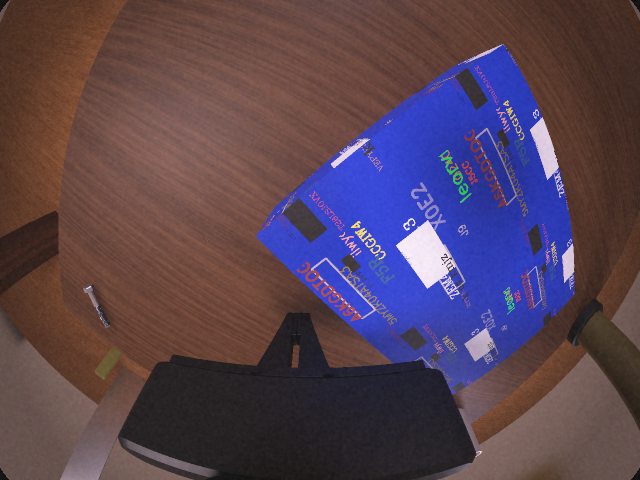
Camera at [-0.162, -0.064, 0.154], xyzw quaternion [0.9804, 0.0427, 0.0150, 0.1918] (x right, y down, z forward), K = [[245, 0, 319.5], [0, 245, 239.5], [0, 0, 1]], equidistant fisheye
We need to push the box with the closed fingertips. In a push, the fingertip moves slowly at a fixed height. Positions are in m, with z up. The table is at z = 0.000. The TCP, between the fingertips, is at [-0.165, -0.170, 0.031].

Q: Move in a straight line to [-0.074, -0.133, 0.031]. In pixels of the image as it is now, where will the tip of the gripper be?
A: [443, 277]

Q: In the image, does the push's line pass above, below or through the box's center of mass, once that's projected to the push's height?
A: Through it

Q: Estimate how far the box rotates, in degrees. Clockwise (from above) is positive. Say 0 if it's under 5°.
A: 0

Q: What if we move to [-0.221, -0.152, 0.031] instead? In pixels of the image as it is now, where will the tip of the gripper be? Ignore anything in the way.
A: [213, 286]

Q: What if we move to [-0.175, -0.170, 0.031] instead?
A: [283, 316]
